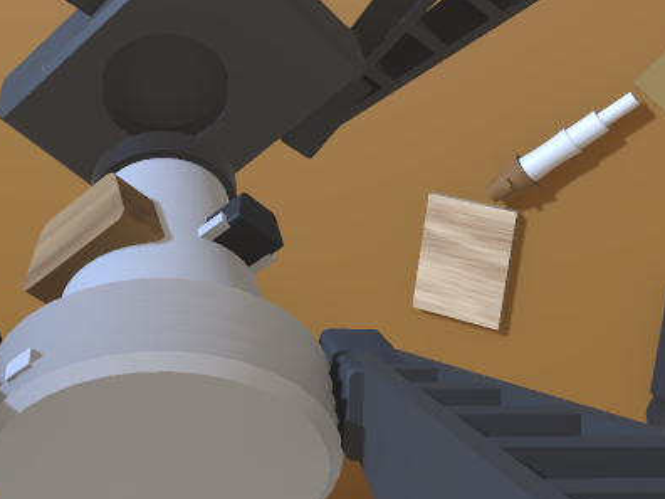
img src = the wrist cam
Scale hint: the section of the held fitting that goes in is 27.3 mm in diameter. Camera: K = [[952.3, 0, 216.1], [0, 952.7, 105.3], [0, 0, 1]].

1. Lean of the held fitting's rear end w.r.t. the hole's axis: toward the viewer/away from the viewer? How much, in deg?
5° away
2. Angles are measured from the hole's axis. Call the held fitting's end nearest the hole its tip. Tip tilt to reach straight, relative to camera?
5° away from the camera.
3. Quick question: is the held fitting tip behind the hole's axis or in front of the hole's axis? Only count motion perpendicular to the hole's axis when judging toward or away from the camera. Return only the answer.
behind
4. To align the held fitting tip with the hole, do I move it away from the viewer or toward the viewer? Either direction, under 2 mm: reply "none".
toward
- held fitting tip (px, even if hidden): [164, 173]
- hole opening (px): [165, 90]
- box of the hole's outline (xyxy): [100, 33, 229, 143]
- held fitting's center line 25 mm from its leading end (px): [162, 269]
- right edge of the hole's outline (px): [230, 91]
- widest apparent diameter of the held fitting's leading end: 104 px
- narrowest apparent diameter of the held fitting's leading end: 78 px
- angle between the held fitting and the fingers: 37°
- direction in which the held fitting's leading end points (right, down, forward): [-0.03, -0.60, 0.80]
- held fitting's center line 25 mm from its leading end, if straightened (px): [163, 261]
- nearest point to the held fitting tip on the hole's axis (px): [165, 159]
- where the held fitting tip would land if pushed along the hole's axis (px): [164, 103]
